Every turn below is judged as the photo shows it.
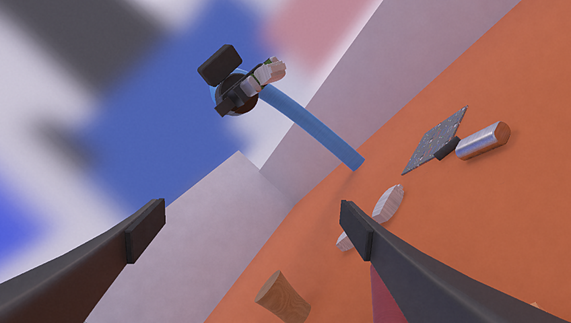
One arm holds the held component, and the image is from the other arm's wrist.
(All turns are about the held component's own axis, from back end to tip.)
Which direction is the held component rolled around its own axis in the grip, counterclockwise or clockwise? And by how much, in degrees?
Clockwise, 23°
